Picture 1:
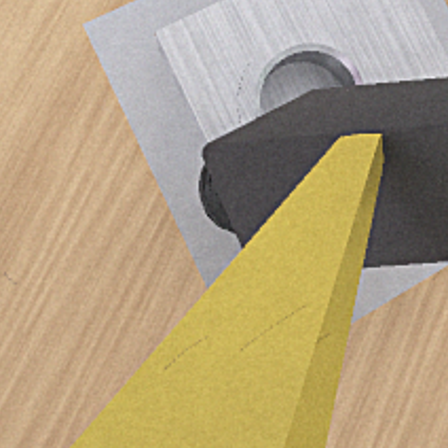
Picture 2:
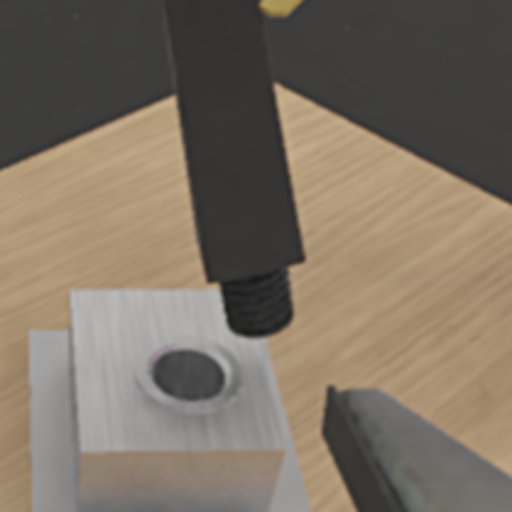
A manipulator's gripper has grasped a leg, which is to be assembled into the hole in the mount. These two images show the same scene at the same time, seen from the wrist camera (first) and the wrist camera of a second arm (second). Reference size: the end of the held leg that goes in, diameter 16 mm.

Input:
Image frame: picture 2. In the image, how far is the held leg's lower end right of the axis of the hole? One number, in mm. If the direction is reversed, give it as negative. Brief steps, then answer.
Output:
Leading end at [260, 319], hole at [189, 370]
Gap along the axis ≈ 8.6 mm
Pushed straight in, it lands at [254, 347]
Its miss has a component of 59.4 px right
Scale that way ≈ 4.37 px/mm
Offset = 59.4 / 4.37 = 13.6 mm
Answer: +13.6
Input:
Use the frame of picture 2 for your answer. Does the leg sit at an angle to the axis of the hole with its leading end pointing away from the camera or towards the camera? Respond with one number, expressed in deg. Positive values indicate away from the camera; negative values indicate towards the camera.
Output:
-4
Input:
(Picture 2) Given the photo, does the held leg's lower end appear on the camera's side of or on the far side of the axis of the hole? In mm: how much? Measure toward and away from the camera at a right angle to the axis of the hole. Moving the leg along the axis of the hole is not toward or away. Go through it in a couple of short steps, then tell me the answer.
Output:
Leading end at [260, 319], hole at [189, 370]
Gap along the axis ≈ 8.6 mm
Pushed straight in, it lands at [254, 347]
Its miss has a component of 34.9 px away from the camera
Scale that way ≈ 2.94 px/mm
Offset = 34.9 / 2.94 = 11.9 mm
Answer: far side, 11.9 mm
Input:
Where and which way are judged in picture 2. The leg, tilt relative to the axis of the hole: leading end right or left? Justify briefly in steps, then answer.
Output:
Leading end at [260, 319]
50 mm back along its center line: [226, 113]
If it were straight, that would be at [305, 121]
The difference has a component of 78.9 px left
At about 5.22 px/mm, that's 78.9 / 5.22 = 15.1 mm
Its rear end leans asin(15.1 / 50) = 18° that way, so its leading end points right
Answer: right
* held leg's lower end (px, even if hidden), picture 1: [244, 183]
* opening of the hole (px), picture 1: [310, 98]
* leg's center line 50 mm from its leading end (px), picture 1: [382, 171]
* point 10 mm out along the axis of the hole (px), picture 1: [315, 93]
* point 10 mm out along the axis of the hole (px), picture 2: [194, 338]
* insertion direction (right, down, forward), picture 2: [-0.04, 0.69, 0.72]
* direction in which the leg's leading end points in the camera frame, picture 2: [0.25, 0.76, 0.61]
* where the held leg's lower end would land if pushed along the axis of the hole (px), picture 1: [242, 184]
